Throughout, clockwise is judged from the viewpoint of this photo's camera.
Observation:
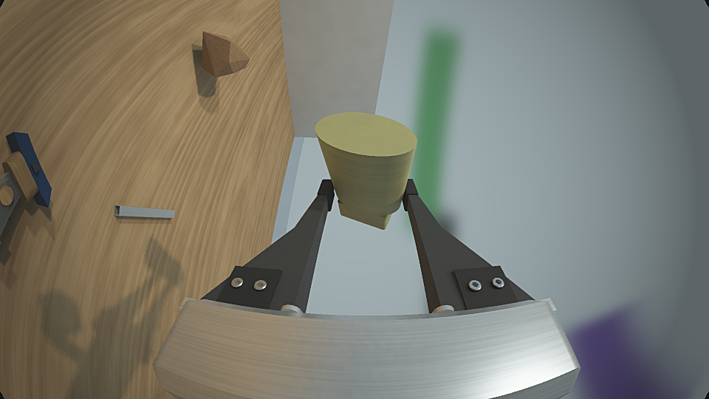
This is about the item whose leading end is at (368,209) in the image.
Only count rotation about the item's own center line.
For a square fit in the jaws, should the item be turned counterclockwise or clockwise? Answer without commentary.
Counterclockwise

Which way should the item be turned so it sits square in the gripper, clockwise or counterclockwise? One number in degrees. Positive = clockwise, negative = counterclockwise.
-23
